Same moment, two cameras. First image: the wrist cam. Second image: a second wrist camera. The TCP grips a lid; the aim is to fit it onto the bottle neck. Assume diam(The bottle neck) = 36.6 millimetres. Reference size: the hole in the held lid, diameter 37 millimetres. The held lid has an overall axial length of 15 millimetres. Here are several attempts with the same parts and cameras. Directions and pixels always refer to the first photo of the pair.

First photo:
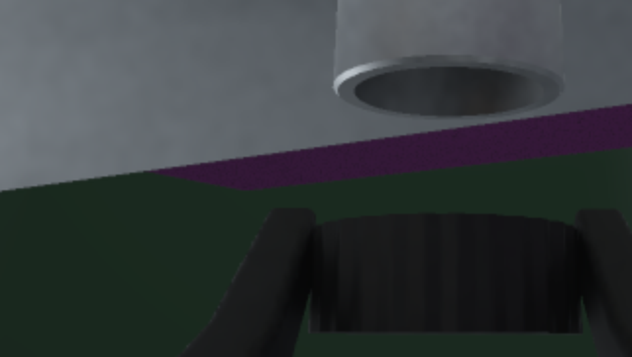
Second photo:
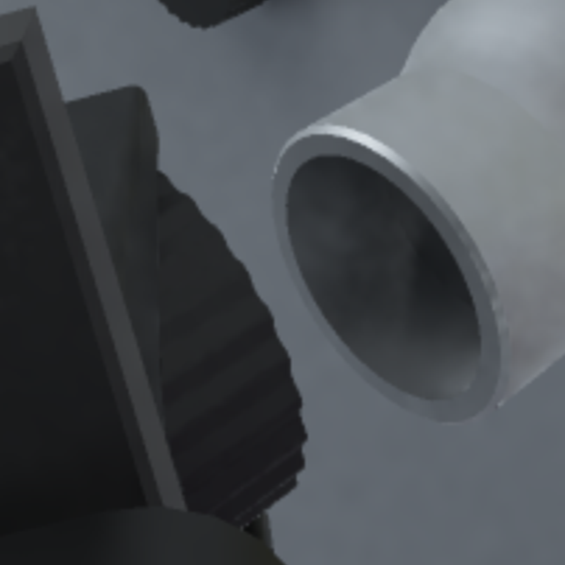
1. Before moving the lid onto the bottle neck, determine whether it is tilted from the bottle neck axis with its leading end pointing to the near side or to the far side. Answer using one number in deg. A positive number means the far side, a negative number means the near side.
0

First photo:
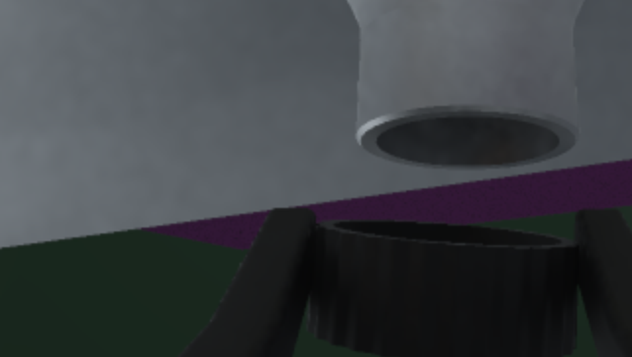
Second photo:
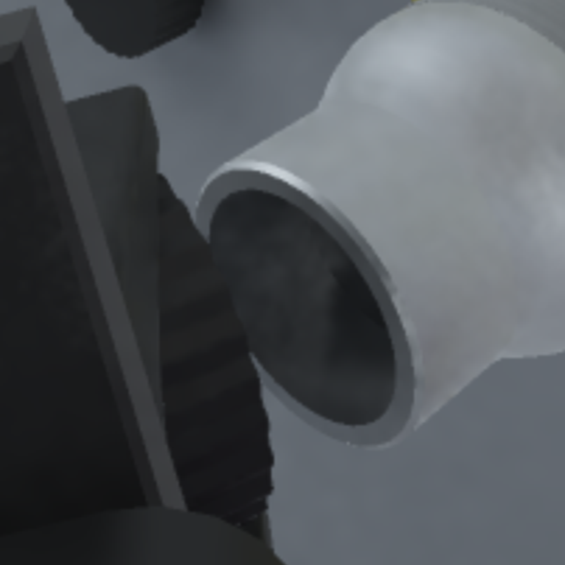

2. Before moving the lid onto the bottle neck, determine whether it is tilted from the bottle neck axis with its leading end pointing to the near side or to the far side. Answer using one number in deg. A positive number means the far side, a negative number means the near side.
-14

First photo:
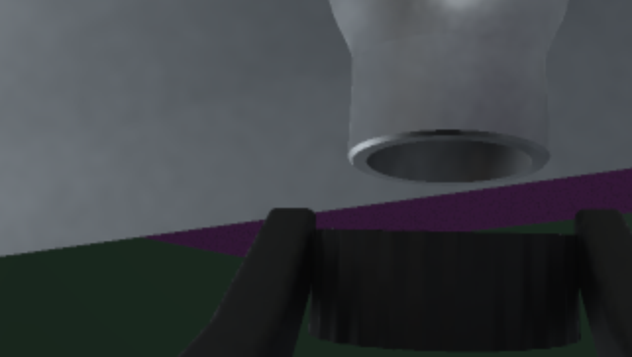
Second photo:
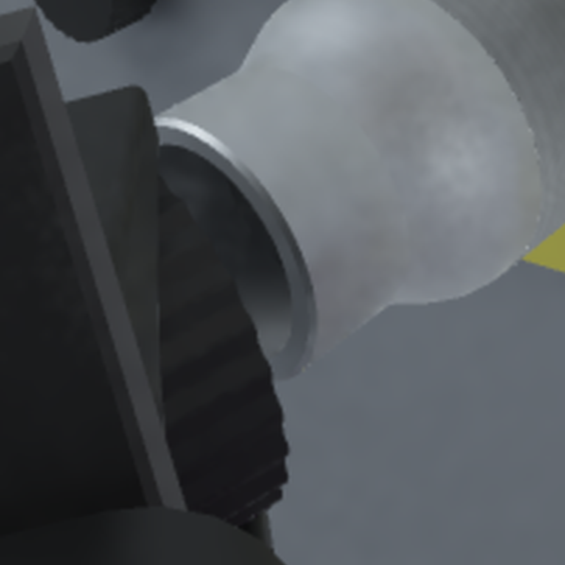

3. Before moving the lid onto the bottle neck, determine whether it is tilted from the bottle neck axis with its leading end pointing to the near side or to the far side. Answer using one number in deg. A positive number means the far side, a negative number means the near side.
-10

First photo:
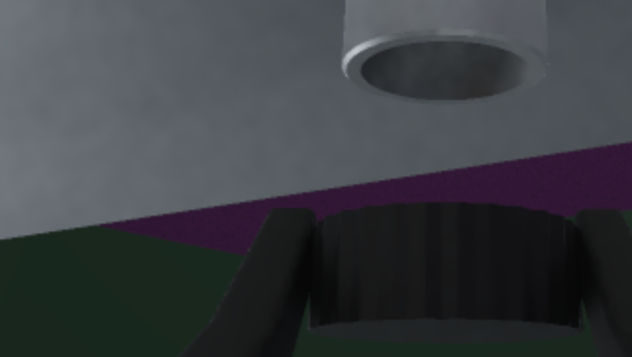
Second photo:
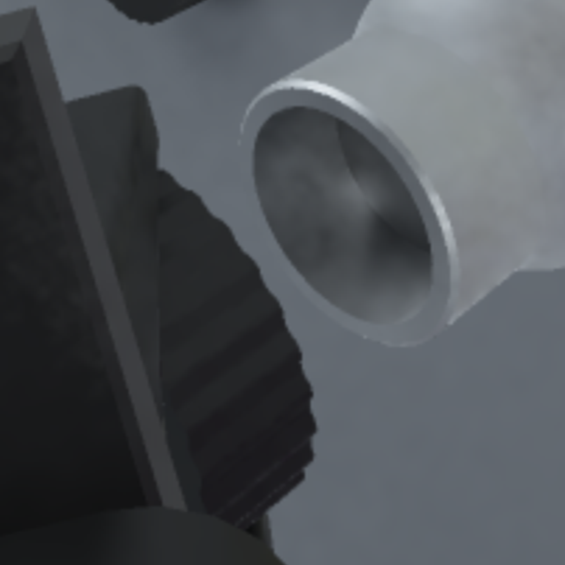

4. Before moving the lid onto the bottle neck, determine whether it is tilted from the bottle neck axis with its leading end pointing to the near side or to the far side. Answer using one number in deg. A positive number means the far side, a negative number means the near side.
0

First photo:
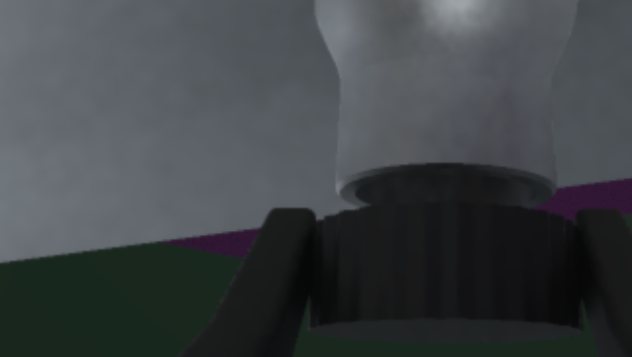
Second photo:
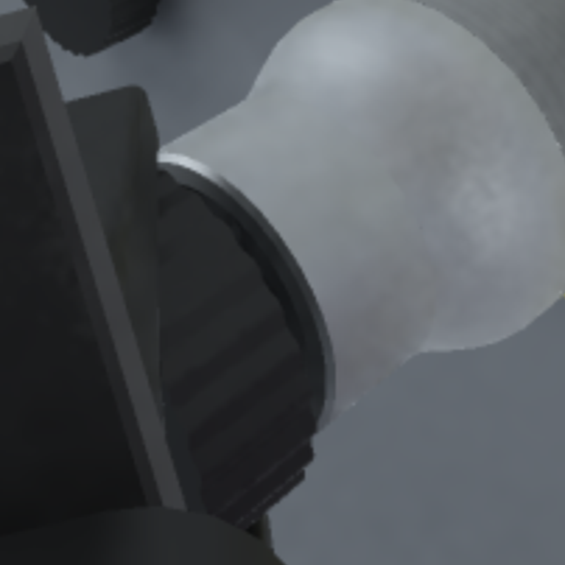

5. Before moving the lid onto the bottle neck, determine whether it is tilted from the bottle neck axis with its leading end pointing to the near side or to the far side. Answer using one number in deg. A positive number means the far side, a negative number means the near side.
0

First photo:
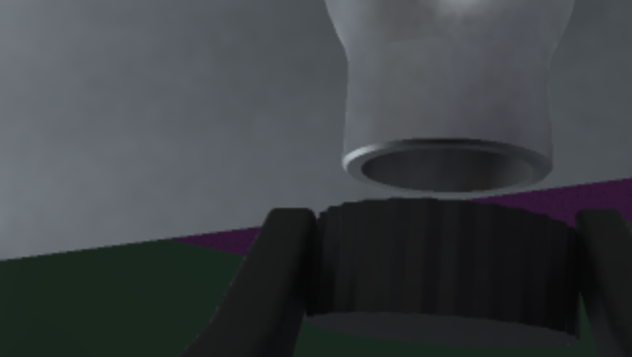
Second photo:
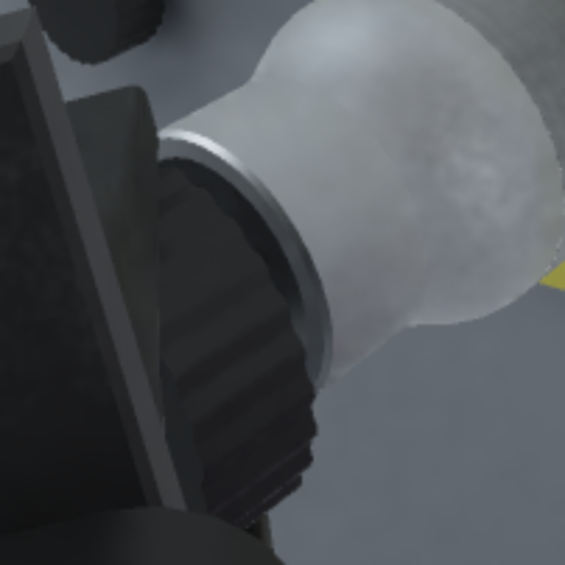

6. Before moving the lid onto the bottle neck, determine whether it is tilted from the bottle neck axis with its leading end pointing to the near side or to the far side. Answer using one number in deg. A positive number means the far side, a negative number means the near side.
1
